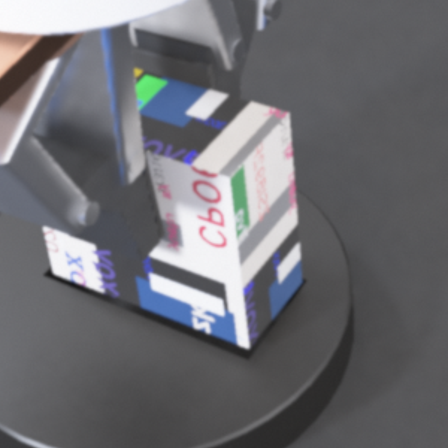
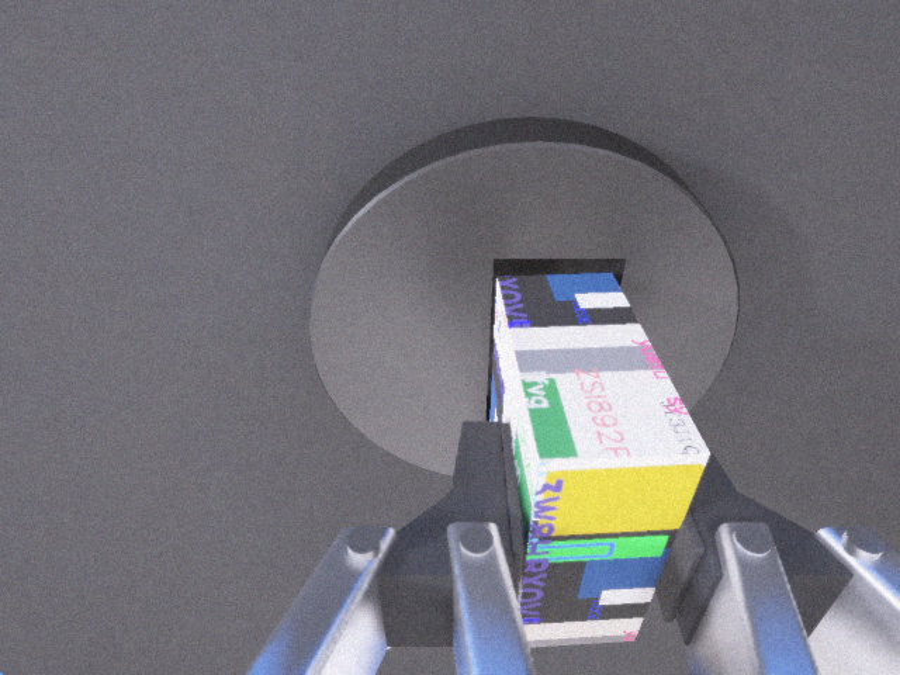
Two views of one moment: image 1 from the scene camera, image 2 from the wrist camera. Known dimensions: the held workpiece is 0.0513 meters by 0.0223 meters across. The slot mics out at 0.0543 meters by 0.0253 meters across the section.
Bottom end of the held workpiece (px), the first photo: (175, 277)
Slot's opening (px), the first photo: (172, 277)
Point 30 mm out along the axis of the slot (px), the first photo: (155, 179)
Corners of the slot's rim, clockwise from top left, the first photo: (106, 204), (307, 280), (248, 360), (42, 275)
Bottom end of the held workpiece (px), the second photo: (542, 375)
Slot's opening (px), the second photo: (545, 366)
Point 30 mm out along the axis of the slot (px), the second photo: (566, 476)
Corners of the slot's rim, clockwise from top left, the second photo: (493, 258), (626, 258), (585, 447), (484, 447)
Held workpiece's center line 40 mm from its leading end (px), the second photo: (586, 534)
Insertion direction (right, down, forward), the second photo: [0.00, -0.63, 0.77]
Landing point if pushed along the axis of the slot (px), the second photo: (541, 371)
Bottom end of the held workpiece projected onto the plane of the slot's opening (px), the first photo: (176, 282)
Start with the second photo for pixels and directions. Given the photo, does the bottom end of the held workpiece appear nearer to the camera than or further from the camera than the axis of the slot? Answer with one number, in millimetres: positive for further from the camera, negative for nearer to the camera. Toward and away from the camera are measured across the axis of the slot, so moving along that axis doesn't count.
1.3
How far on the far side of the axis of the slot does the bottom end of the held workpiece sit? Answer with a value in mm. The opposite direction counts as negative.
1.3
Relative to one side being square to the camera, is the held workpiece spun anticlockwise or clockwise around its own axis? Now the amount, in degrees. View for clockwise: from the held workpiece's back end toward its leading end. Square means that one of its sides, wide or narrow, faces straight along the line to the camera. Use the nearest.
Clockwise, 17°
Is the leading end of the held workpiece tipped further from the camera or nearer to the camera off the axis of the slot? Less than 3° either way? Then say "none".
none
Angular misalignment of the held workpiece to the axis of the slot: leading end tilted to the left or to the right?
Left
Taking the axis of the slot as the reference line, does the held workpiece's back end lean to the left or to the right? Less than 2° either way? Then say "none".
Right
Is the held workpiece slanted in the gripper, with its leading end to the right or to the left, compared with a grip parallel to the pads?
Left
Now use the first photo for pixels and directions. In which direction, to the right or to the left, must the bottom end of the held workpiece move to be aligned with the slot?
Left
